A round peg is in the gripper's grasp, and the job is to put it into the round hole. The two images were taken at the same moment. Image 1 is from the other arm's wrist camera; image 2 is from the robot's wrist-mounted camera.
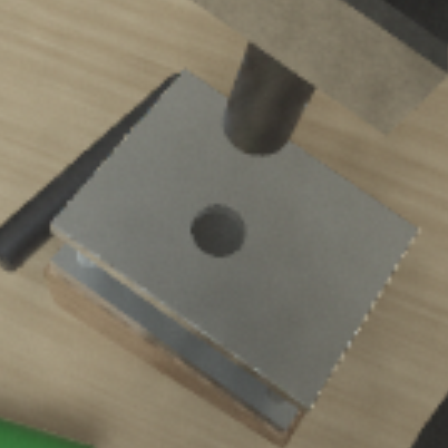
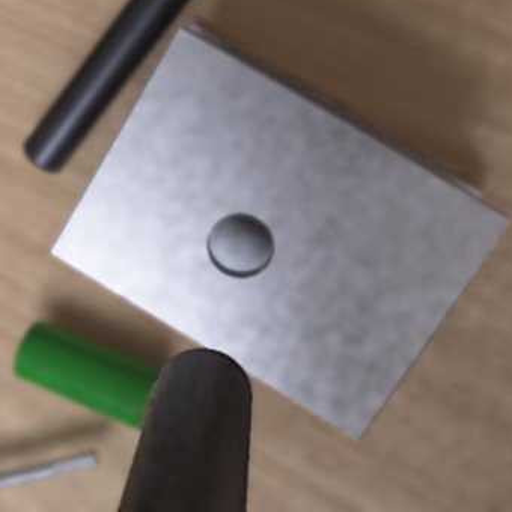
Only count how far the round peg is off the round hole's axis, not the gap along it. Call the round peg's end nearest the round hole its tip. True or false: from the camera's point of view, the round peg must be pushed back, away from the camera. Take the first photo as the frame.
True

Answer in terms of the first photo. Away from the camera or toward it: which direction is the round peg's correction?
Away from the camera.

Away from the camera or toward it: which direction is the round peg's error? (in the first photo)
Toward the camera.

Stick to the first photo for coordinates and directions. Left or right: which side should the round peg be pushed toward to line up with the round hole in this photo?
right

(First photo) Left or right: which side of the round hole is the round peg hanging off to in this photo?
left
